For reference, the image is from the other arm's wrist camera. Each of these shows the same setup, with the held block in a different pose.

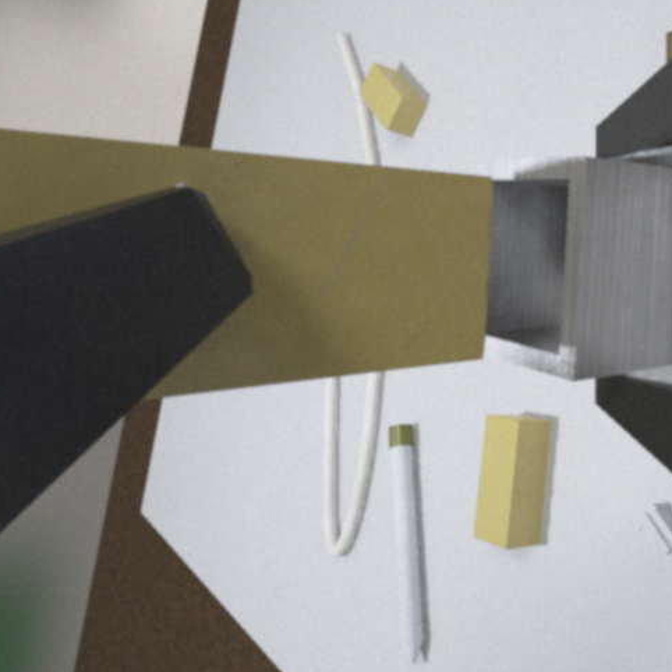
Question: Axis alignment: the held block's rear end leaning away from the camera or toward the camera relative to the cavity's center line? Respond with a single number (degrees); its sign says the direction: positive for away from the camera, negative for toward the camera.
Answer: 0
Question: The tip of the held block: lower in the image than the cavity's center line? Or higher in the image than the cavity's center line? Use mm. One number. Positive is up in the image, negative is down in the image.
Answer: 0.0
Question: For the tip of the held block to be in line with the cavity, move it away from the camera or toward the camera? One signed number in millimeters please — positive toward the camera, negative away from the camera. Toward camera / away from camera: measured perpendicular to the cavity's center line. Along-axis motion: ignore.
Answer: 0.0
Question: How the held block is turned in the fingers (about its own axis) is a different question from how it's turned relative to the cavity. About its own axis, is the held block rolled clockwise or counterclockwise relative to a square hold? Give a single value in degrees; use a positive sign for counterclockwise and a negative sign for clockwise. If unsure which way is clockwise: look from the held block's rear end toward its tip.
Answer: 0
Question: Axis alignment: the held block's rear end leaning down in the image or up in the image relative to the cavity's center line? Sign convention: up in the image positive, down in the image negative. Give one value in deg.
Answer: 0
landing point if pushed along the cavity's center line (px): x=519, y=262
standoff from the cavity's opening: 10.3 mm

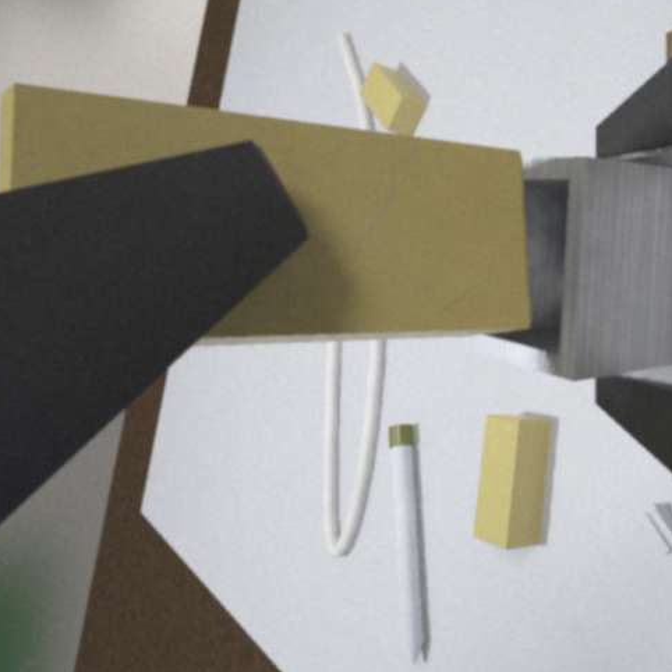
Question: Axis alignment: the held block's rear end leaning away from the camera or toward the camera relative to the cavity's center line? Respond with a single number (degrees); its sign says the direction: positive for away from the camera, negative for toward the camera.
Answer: 9
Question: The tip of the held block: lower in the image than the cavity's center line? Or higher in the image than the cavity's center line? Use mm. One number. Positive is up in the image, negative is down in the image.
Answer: 1.6
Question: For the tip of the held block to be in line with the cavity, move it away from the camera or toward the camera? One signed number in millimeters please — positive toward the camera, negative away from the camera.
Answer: -1.9
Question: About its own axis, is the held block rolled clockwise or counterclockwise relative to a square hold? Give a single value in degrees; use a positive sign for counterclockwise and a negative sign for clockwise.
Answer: 4
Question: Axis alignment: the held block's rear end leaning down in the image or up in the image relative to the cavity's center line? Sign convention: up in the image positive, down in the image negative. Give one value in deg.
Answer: 2
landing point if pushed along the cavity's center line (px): x=529, y=249
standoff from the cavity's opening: 5.1 mm

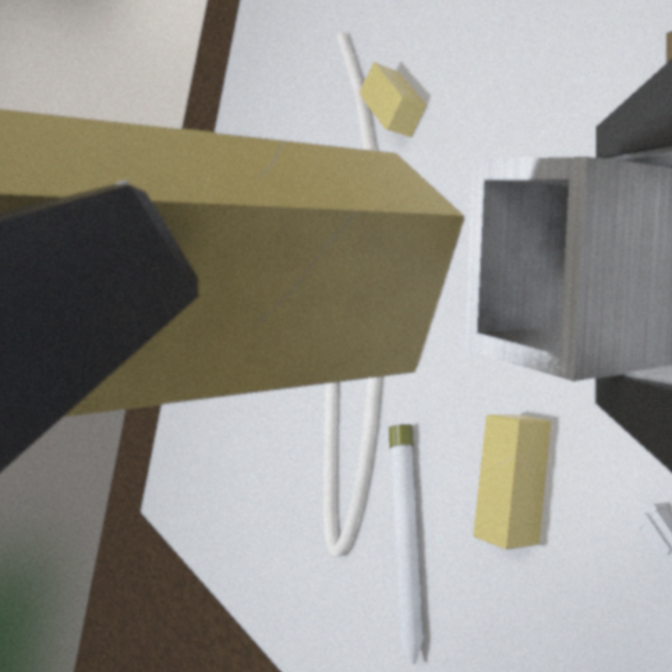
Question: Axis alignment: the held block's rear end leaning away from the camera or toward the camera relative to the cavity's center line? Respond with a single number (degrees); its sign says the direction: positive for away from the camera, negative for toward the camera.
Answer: 0
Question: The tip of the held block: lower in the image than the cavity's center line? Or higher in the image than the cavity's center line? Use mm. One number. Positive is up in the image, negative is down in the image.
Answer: 0.2
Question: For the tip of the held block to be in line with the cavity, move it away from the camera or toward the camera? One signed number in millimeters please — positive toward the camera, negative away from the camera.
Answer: 2.3
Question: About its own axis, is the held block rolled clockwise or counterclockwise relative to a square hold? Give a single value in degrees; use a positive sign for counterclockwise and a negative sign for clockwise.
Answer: -25
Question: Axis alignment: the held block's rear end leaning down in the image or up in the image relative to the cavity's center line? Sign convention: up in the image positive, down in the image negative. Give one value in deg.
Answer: 0
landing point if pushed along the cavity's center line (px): x=508, y=260
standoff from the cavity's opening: 14.4 mm

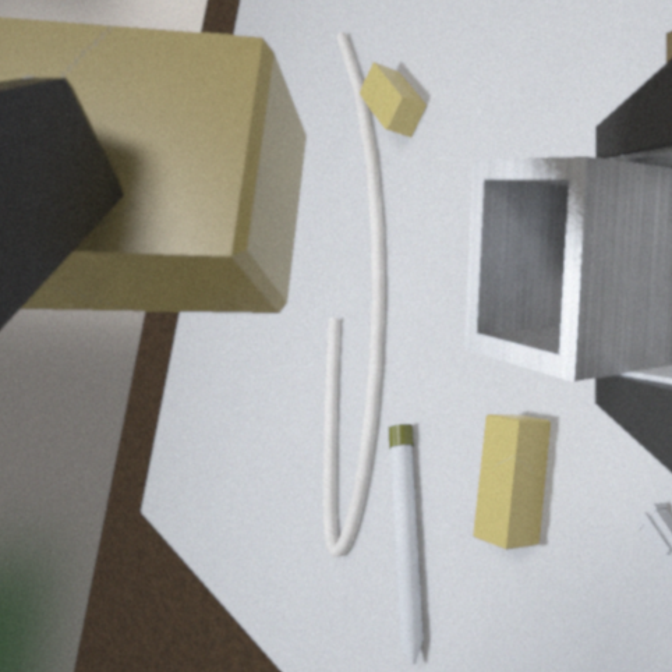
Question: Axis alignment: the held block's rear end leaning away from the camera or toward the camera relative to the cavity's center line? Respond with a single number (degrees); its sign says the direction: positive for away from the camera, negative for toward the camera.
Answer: 35
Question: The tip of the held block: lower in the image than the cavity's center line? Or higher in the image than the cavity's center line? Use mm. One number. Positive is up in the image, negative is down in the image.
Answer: 7.6
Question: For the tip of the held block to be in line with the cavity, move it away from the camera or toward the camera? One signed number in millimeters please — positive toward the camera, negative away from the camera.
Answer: -4.6
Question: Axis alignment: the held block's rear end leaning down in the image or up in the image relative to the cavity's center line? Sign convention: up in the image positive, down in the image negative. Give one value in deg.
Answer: 0
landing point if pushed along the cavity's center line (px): x=544, y=203
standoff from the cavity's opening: 32.5 mm

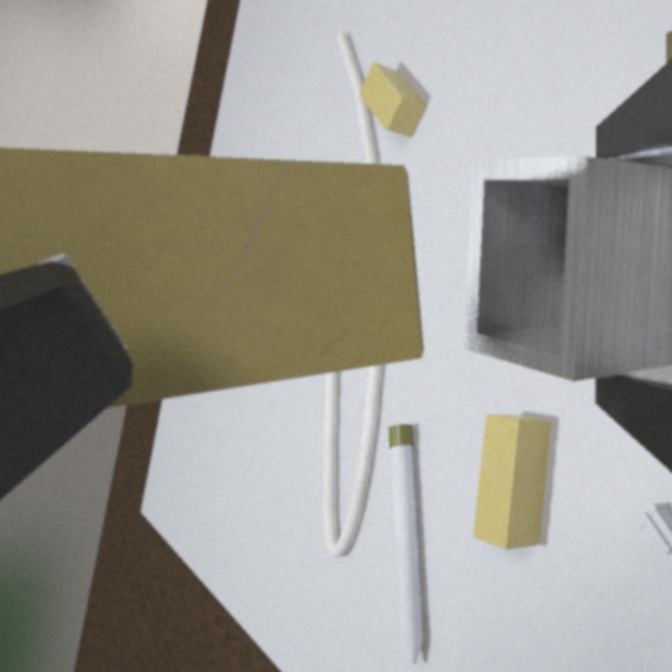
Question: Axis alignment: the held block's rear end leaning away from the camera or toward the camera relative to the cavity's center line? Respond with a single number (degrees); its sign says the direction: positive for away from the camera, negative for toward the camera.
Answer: 2
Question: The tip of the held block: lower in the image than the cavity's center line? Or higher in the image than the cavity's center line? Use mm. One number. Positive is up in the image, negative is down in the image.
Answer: -0.5
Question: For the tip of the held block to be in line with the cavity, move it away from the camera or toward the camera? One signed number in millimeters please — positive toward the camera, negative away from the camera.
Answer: 1.7
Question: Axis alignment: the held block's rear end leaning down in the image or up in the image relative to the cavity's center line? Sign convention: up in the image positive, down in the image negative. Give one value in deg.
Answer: -3
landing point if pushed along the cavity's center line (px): x=511, y=266
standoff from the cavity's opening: 18.2 mm

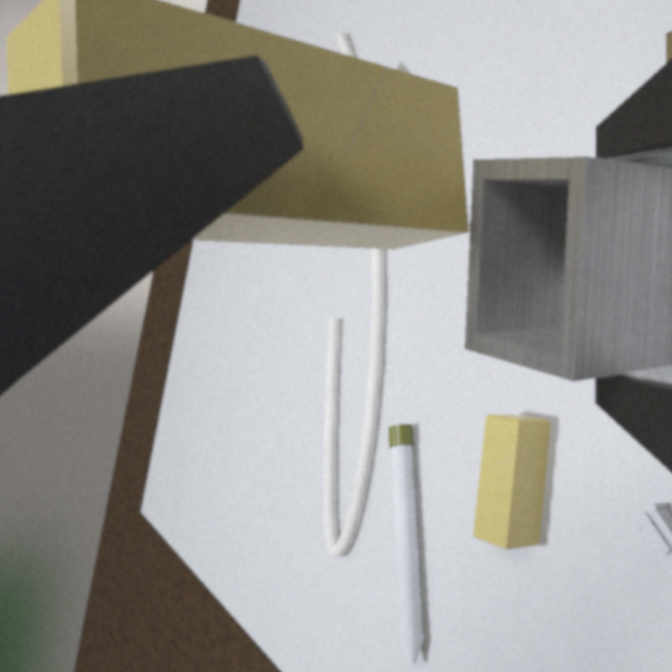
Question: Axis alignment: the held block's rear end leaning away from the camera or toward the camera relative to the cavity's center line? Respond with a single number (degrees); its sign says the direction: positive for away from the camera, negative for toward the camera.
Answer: -9
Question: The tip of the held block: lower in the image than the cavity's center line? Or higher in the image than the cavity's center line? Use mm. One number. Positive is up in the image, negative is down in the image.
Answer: 11.6
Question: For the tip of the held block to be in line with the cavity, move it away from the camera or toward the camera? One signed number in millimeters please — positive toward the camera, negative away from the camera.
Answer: 18.8
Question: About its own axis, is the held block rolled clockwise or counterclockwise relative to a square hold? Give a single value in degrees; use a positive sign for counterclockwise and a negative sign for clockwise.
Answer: 13
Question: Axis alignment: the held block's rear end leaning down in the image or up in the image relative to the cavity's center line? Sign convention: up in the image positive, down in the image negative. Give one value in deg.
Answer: 2
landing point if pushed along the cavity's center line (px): x=442, y=173
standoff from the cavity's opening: 2.3 mm

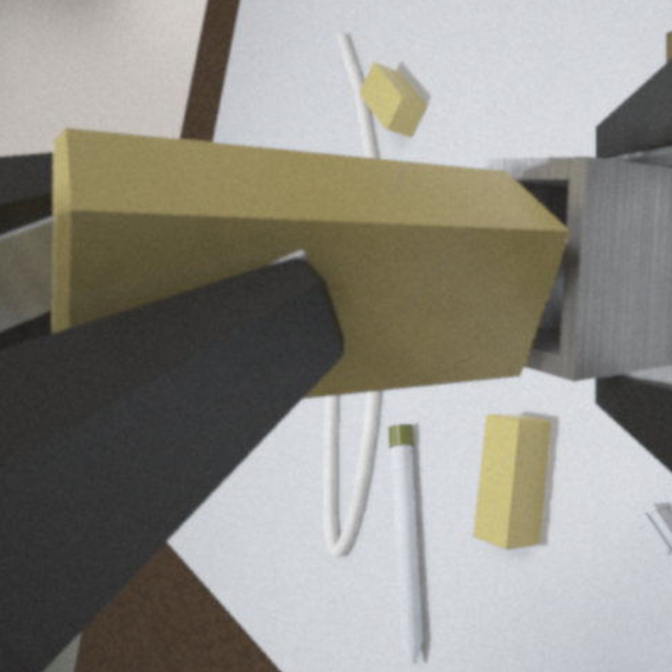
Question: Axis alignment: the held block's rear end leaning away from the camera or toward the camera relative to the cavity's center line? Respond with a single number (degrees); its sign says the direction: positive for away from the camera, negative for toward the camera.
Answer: 7
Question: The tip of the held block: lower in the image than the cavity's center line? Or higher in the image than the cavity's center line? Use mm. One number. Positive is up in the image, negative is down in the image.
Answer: -1.3
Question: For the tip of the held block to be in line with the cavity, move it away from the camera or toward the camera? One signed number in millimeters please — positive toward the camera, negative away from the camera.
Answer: -1.8
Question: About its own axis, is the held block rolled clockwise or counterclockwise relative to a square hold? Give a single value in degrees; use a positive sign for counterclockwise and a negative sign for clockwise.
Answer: 1
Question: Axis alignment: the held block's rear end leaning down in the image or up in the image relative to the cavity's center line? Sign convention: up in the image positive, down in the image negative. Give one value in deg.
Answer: 1
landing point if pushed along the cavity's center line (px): x=528, y=271
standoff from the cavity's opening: 1.6 mm

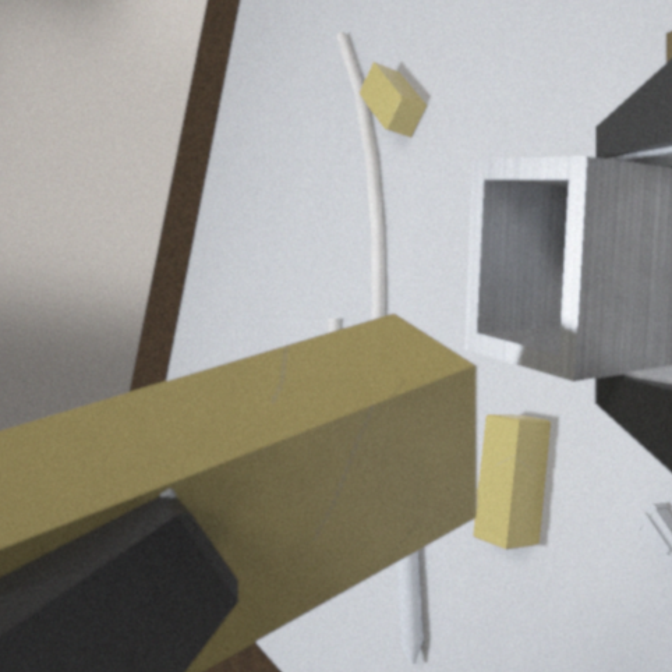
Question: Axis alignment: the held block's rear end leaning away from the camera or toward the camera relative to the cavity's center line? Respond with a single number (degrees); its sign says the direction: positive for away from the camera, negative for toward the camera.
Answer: 2
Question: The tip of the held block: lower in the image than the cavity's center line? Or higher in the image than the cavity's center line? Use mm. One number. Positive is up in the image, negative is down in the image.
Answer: -17.6
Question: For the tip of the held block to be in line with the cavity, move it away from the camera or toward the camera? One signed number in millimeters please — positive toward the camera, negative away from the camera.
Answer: 3.0
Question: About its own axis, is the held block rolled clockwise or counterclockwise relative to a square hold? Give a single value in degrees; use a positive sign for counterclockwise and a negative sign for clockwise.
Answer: -13
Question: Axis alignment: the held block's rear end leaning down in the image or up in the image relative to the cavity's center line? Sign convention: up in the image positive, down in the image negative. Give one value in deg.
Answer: -12
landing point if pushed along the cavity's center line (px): x=516, y=398
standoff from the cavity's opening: 11.6 mm
